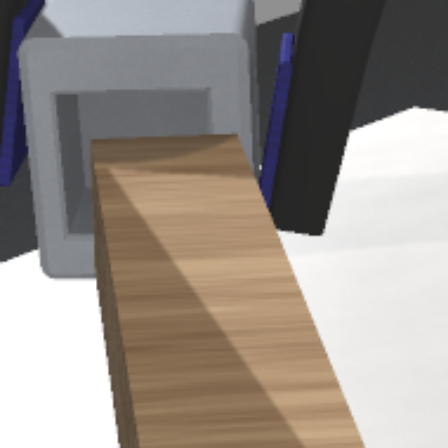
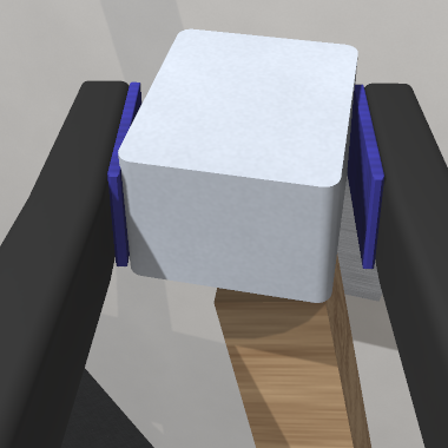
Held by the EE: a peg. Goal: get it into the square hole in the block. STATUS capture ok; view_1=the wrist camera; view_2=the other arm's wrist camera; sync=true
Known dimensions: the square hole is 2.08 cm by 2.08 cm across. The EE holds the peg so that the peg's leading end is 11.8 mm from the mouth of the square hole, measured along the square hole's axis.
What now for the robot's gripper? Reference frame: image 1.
Swing the peg's back end 10.1° left and 3.0° away from the camera, pivoting on its leading end. Turn it 2.8° counterclockwise, as seen from its back end. Shift the peg 5.2 mm left. Then push it straight in.
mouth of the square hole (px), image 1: (135,165)
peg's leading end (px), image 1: (165,204)
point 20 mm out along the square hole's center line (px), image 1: (119,221)
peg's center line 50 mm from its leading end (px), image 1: (210,382)
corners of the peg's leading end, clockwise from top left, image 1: (90,139), (237,133), (236,267), (95,274)
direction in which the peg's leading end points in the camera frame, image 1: [-0.15, -0.44, 0.89]
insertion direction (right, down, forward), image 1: [0.03, -0.45, 0.89]
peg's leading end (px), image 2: (275,259)
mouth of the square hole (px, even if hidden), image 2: (245,210)
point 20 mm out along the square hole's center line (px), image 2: (246,291)
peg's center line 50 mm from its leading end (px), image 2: (314,431)
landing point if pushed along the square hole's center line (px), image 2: (276,210)
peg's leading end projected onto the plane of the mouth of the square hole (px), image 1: (172,172)
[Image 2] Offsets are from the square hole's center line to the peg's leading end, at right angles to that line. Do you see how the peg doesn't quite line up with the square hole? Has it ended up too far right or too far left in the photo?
It's ended up too far right.
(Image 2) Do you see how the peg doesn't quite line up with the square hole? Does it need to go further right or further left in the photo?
It needs to go further left.
